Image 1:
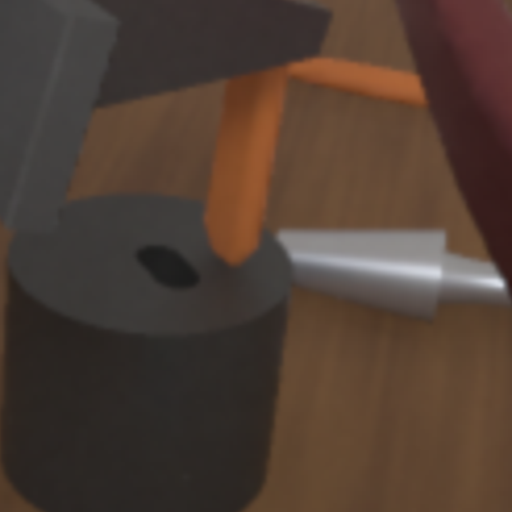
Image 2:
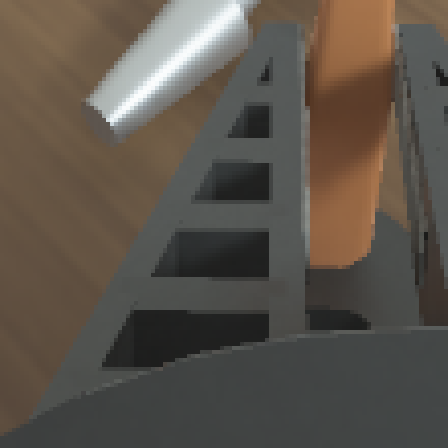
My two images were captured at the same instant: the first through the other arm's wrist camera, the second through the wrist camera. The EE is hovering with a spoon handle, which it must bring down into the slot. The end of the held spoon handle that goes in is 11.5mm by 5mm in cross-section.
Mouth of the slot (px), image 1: (167, 266)
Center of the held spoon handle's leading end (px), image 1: (227, 253)
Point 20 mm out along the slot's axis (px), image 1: (177, 149)
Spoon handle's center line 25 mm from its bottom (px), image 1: (251, 108)
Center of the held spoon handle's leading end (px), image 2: (327, 256)
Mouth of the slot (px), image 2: (322, 336)
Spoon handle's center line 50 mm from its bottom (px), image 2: (355, 17)
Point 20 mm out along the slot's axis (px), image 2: (326, 257)
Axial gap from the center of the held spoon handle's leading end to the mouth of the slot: 1 mm
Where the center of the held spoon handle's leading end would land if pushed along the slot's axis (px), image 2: (327, 259)
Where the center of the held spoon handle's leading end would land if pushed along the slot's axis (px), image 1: (227, 256)

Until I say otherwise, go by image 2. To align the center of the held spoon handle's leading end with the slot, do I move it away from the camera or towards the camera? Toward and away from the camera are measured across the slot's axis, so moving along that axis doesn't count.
Towards

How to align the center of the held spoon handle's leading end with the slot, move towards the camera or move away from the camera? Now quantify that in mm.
Towards, 10 mm

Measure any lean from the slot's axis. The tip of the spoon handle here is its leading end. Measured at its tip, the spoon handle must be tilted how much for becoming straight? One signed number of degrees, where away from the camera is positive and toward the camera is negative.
+2.6°

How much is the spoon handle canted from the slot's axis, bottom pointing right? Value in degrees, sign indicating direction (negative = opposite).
-2.0

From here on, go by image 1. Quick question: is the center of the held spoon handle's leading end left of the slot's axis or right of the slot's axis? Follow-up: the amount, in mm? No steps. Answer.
Right, 9 mm

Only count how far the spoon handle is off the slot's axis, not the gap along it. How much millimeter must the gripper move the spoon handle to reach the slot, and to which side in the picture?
9 mm to the left

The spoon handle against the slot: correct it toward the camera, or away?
toward the camera

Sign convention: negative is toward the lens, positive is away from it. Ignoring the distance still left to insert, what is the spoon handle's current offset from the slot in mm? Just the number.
5
